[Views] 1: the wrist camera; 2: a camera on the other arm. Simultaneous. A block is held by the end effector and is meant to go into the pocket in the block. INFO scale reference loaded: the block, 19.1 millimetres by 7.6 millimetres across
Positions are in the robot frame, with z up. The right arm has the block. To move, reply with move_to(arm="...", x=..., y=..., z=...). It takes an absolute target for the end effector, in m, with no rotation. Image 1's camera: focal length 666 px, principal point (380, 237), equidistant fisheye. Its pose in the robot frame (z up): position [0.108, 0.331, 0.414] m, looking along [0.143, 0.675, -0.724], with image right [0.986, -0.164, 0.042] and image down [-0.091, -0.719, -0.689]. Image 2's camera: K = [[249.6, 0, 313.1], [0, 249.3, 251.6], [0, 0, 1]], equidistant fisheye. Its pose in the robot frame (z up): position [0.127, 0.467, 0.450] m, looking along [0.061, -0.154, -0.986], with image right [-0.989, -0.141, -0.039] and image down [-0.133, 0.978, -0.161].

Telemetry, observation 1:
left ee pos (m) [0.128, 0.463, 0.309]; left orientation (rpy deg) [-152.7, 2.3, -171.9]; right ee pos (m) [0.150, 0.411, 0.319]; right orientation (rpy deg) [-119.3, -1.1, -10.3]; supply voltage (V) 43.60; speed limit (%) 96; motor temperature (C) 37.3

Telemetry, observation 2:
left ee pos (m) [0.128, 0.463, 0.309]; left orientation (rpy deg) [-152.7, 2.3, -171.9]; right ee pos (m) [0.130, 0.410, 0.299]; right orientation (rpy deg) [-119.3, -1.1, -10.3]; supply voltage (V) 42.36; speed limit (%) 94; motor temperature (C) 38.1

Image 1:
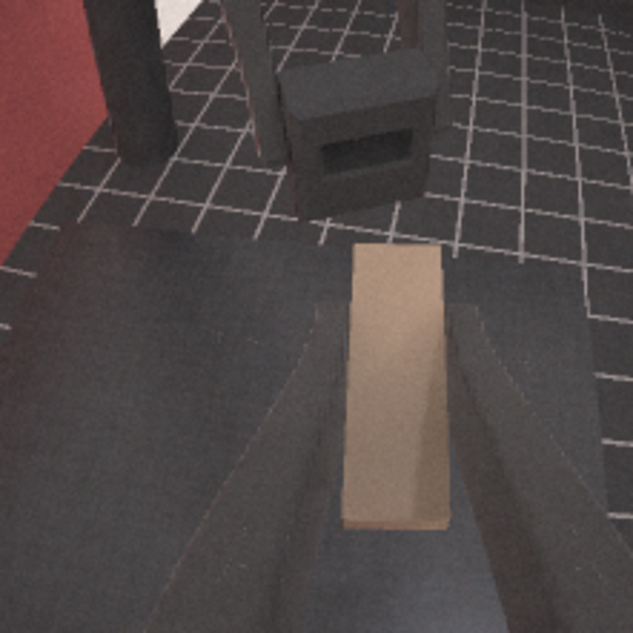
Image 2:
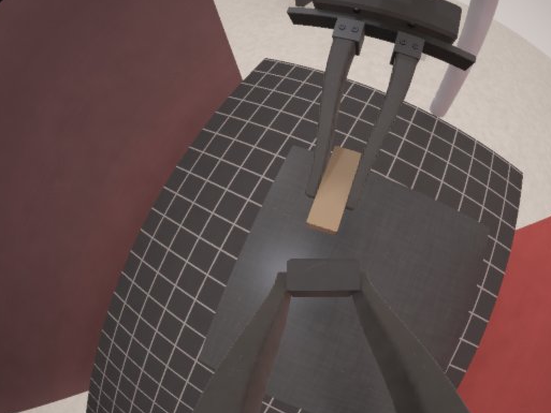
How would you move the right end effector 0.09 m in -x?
move_to(arm="right", x=0.040, y=0.410, z=0.299)
